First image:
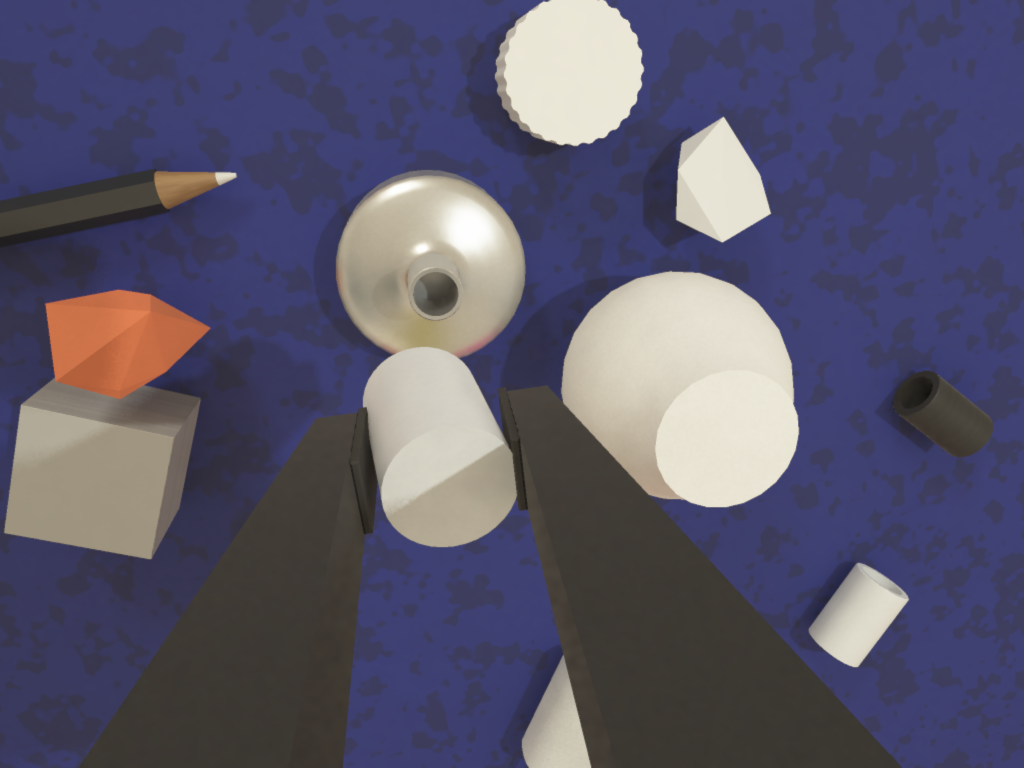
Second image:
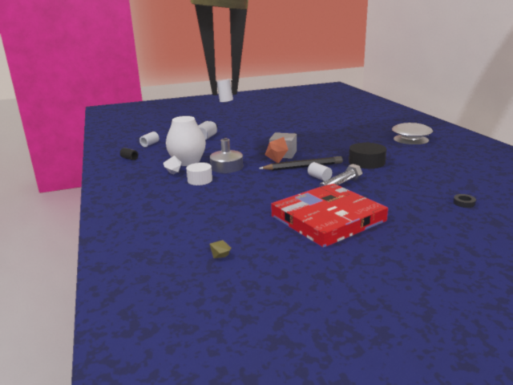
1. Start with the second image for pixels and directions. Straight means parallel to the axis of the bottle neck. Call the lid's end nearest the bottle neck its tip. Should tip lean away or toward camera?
away
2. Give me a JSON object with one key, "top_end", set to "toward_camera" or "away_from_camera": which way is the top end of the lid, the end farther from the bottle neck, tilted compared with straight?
{"top_end": "away_from_camera"}
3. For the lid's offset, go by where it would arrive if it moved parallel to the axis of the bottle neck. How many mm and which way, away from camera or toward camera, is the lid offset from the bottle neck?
4 mm away from the camera.
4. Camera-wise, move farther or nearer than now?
Nearer
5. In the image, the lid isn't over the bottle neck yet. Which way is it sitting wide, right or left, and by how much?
Right, 5 mm
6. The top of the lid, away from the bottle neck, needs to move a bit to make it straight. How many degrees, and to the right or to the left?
7° to the right
